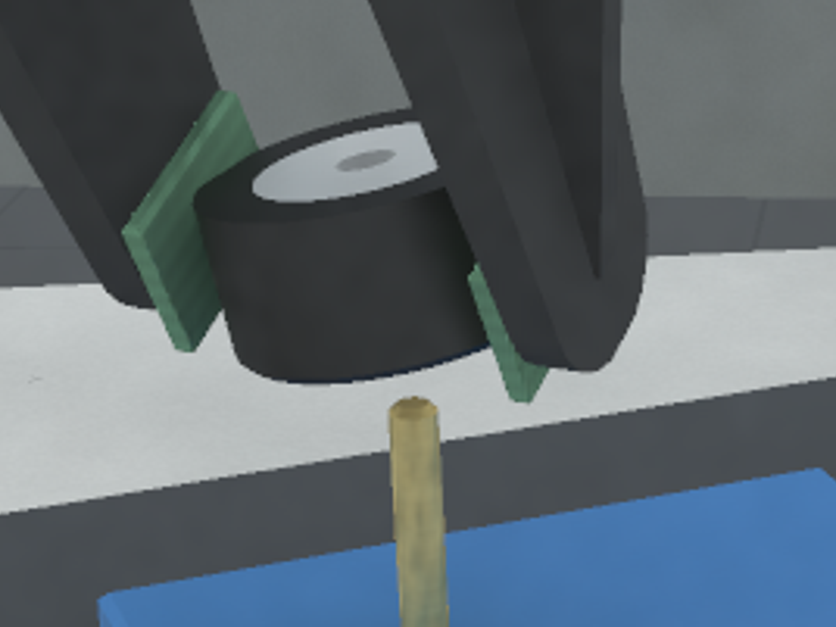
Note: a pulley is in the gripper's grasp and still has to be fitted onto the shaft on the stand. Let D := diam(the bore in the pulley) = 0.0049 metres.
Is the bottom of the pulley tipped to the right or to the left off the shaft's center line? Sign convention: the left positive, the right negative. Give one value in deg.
-10.6
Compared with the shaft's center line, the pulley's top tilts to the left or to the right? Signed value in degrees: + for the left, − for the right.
+10.6
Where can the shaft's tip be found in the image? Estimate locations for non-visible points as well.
[412, 402]
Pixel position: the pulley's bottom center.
[406, 319]
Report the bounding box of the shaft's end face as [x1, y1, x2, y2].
[395, 396, 429, 408]
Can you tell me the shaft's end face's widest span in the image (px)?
34
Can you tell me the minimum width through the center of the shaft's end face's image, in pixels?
12
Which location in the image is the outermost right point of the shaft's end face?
[429, 401]
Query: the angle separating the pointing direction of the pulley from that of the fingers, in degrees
24.2
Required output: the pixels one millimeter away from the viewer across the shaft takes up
4.3
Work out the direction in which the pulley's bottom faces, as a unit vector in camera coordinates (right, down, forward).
[0.19, 0.90, 0.39]
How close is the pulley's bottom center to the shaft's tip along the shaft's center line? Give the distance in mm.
7 mm
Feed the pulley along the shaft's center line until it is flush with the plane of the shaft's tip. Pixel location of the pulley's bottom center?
[411, 403]
